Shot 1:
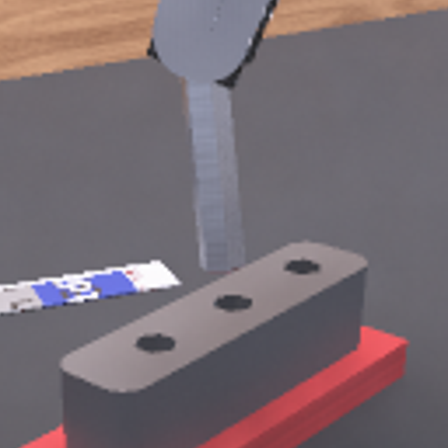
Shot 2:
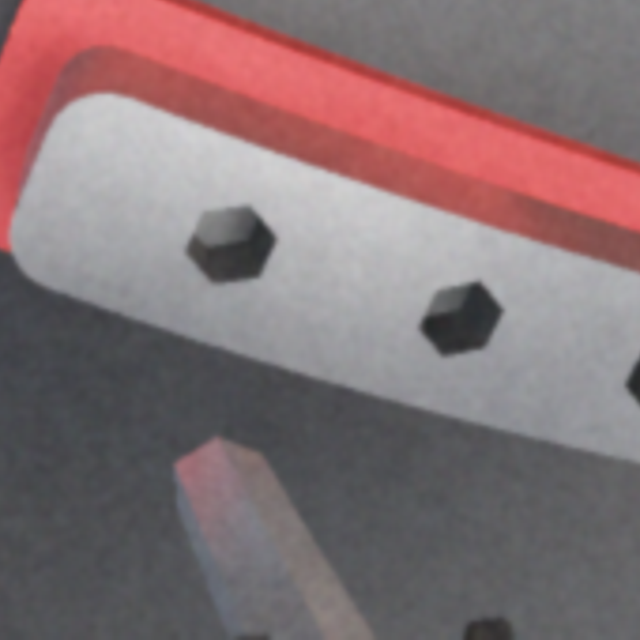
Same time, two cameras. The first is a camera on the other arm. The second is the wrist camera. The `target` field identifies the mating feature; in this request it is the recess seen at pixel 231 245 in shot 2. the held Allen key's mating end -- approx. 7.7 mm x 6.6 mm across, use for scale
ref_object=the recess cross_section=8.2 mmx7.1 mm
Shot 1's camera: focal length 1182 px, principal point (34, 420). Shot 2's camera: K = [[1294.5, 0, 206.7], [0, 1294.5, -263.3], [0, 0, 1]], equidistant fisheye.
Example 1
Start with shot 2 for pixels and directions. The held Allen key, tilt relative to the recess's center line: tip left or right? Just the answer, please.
left
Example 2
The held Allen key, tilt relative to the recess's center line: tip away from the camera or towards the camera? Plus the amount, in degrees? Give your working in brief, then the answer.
If it were straight, the held Allen key would be seen about 32° from end-on
It's seen about 25° from end-on
Its rear end leans 32 - 25 = 7° towards the camera, so its tip points away from the camera
Answer: away, 7 deg
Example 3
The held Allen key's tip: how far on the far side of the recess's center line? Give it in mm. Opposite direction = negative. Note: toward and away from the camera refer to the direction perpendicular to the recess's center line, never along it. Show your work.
Shot 2: tip at (218, 479), recess at (231, 245)
Shot 1: tip at (223, 267), recess at (155, 343)
Let g be the gap along the axis, d the offset away from shot 2's camera, and s the offset to the right in shot 2
s ≈ -4.8 mm
In shot 2 it looks 17.9 mm out along the axis: 0.38 g + 0.92 d + 0.05 s = 17.9
In shot 1 it looks 12.7 mm out along the axis: 0.89 g - 0.07 d + 0.45 s = 12.7
Solving: g = 17.7 mm, d = 12.4 mm
Answer: 12.4
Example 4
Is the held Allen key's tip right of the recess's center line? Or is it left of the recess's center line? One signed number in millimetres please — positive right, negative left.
-4.8
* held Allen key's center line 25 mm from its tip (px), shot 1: (208, 118)
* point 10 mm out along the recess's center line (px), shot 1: (155, 293)
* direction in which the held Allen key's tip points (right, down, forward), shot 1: [0.16, 0.92, 0.37]
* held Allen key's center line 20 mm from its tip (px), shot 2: (275, 594)
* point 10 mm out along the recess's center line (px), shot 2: (243, 290)
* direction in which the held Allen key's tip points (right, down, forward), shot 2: [-0.17, 0.17, 0.97]
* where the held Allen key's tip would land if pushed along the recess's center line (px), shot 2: (202, 377)
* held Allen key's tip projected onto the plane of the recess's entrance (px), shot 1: (220, 359)
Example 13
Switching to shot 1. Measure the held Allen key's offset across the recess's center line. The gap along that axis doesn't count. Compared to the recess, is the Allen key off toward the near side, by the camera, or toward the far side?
Toward the near side, 6.3 mm.
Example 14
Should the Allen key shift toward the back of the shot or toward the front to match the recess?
Toward the back
